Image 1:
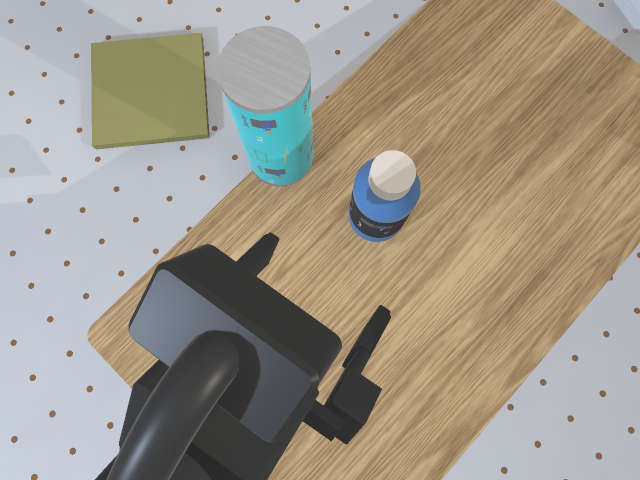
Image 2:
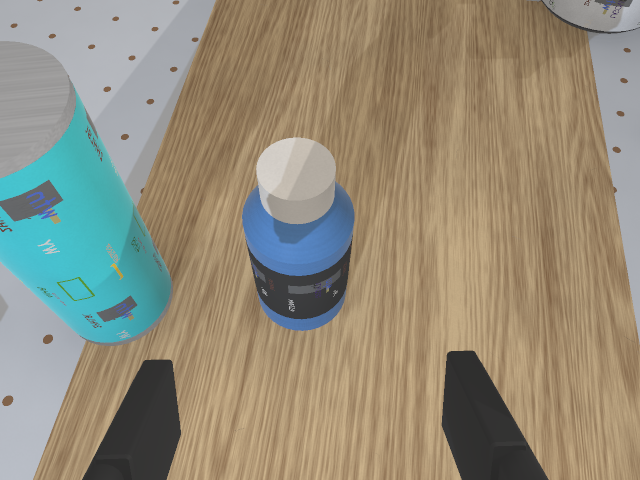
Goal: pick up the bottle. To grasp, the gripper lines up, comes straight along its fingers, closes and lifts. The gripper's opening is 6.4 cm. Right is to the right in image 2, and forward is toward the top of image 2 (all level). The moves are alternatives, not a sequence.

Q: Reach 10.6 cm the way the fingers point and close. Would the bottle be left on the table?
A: No.

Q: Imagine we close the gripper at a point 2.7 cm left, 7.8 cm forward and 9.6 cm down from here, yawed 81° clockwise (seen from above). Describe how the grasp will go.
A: A finger hits the can on the way in.

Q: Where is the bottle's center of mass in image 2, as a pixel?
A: (300, 247)
